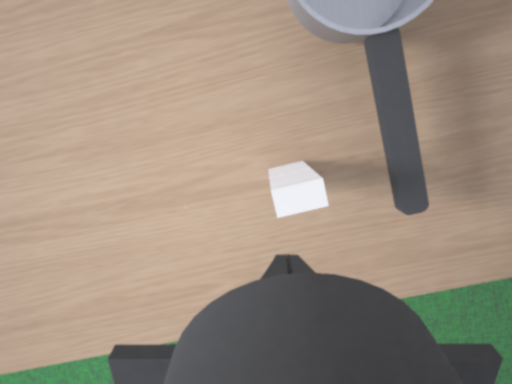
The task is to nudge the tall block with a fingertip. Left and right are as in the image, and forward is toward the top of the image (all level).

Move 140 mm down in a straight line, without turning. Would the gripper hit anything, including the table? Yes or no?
Yes
